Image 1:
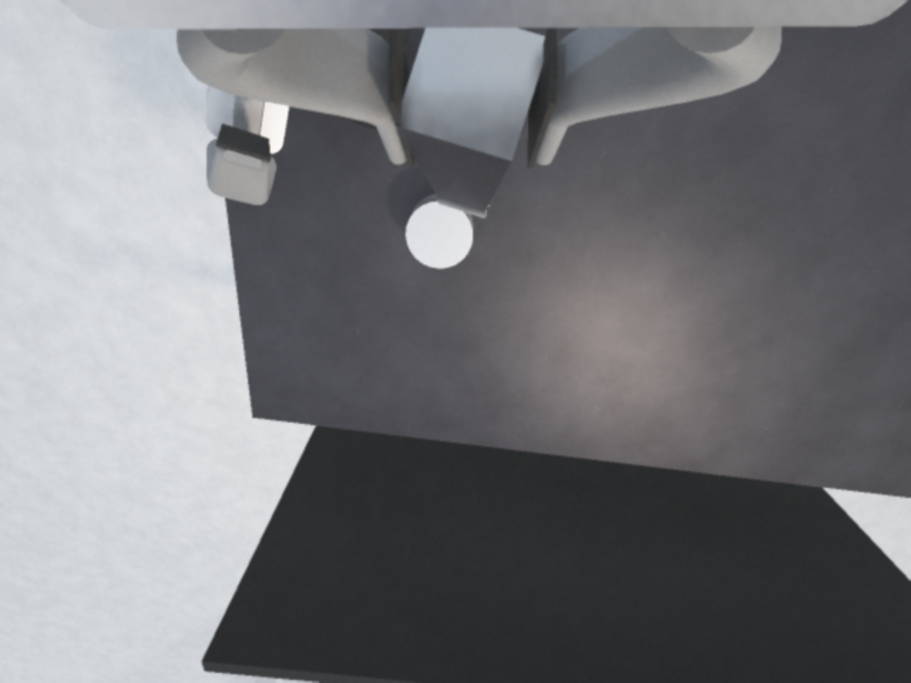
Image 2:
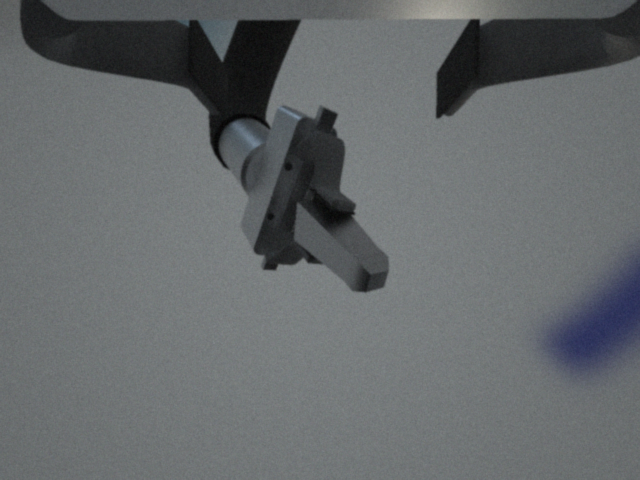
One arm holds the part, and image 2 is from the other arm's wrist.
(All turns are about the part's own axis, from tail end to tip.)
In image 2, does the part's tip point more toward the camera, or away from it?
Toward
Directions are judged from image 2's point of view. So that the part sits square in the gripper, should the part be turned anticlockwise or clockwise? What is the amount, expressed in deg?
Clockwise, 17°
